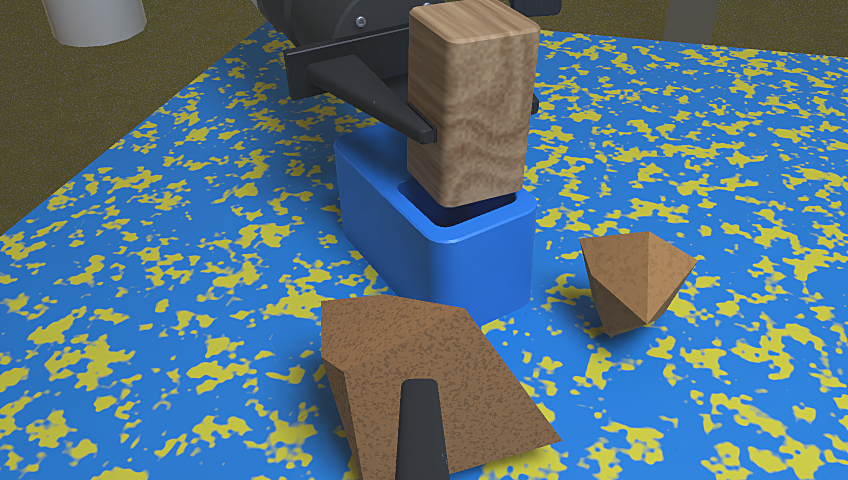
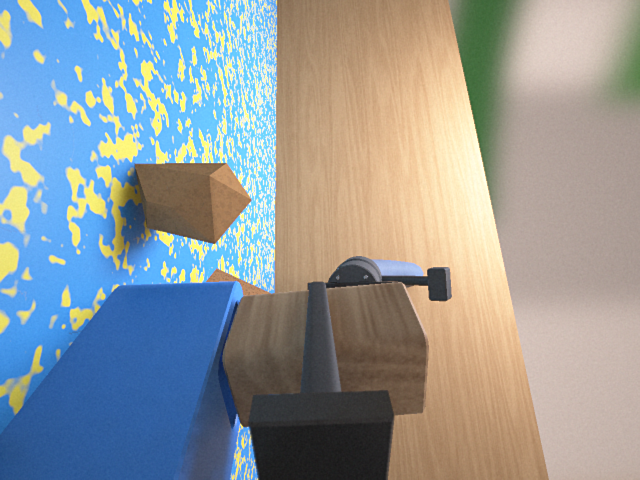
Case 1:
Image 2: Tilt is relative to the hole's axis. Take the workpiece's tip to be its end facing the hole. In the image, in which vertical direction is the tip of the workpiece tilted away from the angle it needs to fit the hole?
Down
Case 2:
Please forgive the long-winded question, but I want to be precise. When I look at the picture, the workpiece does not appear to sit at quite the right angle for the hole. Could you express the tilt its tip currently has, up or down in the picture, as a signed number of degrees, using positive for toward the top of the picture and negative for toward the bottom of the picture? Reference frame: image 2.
-3°
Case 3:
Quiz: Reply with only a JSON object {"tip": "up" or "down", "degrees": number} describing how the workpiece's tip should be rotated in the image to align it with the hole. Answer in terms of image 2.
{"tip": "up", "degrees": 3}
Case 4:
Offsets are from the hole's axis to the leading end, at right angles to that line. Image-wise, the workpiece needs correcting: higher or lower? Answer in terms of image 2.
Lower
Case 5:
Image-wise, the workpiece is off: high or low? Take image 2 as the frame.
High
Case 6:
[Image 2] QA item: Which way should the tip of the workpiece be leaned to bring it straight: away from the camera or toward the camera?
The tip should be leaned 3° toward the camera.
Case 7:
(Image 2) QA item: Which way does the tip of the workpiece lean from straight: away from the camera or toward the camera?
The tip leans 3° away from the camera.
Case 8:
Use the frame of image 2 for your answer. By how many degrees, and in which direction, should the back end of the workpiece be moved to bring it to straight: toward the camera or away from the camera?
3°, away from the camera
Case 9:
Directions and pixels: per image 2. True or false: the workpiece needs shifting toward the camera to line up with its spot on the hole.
False
